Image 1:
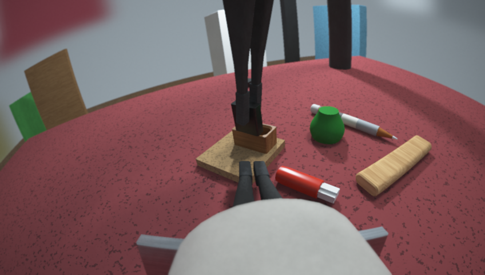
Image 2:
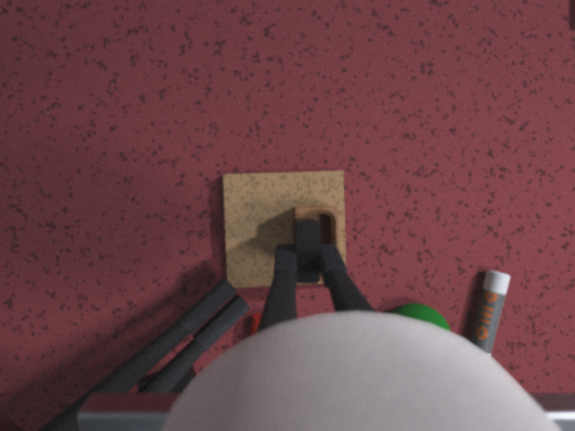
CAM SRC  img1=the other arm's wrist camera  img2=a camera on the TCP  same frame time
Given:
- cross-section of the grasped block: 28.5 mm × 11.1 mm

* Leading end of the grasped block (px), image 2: (304, 244)

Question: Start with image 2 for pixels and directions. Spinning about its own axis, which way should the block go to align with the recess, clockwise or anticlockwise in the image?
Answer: It should go anticlockwise.

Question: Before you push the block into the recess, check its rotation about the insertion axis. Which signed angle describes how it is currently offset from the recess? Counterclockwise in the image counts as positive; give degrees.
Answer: -2°
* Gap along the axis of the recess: 0.5 mm
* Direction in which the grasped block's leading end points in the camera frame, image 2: [-0.01, -0.04, 1.00]
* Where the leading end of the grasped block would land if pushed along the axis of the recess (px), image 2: (303, 244)
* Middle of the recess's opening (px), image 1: (253, 127)
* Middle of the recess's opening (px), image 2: (317, 244)
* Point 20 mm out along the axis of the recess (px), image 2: (324, 249)
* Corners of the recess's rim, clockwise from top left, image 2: (301, 214), (331, 213), (333, 274), (304, 276)
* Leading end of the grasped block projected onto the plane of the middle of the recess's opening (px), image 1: (249, 131)
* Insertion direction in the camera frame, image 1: [0.12, 0.84, 0.53]
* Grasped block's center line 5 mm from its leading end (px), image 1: (248, 126)
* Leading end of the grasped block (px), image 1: (249, 130)
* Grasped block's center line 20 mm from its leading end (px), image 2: (306, 249)
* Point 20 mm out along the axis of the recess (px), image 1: (252, 110)

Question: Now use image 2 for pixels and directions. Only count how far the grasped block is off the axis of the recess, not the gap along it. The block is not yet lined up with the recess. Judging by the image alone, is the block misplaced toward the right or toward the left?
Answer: Toward the left

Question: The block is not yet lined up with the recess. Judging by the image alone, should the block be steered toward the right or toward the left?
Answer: Toward the right
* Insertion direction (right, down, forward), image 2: [-0.07, -0.03, 1.00]

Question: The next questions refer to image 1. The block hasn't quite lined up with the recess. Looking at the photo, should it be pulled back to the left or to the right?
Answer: It should be pulled back to the right.
